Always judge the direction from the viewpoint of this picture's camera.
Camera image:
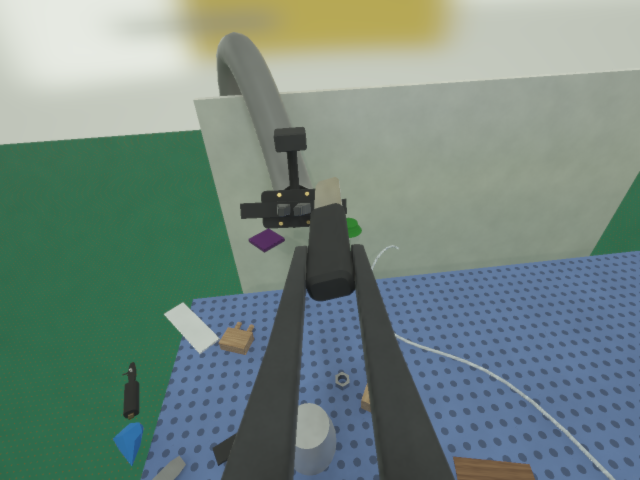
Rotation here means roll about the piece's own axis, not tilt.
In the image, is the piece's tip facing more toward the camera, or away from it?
away
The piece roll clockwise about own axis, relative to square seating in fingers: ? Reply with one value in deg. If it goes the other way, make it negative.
-15
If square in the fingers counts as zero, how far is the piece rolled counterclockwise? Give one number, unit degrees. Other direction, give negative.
15
